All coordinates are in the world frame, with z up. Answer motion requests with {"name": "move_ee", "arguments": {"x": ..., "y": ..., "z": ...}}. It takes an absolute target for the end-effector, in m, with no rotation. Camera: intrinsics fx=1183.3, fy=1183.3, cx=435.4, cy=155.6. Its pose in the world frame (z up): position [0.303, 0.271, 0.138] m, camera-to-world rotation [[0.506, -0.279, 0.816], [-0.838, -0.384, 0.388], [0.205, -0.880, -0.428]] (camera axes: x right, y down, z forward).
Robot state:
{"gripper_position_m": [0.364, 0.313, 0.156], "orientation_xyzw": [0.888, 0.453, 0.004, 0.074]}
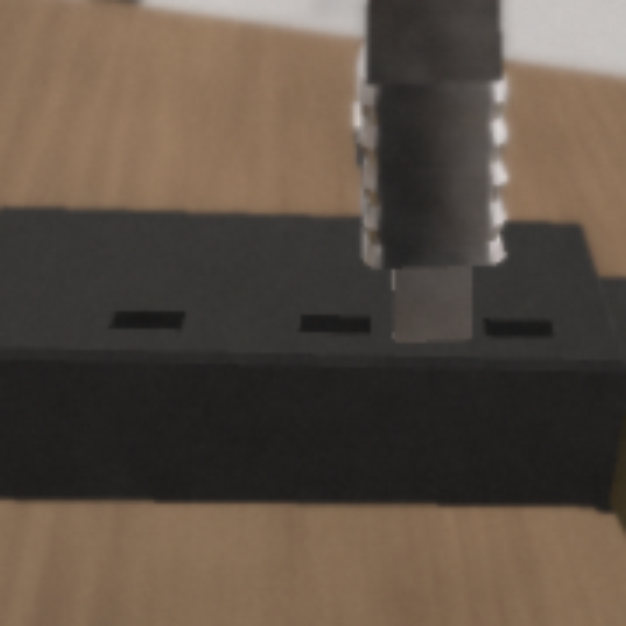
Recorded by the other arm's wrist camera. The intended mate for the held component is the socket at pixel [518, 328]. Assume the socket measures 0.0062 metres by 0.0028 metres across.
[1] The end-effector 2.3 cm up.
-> {"name": "move_ee", "arguments": {"x": 0.364, "y": 0.313, "z": 0.179}}

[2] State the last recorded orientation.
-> [0.888, 0.453, 0.004, 0.074]
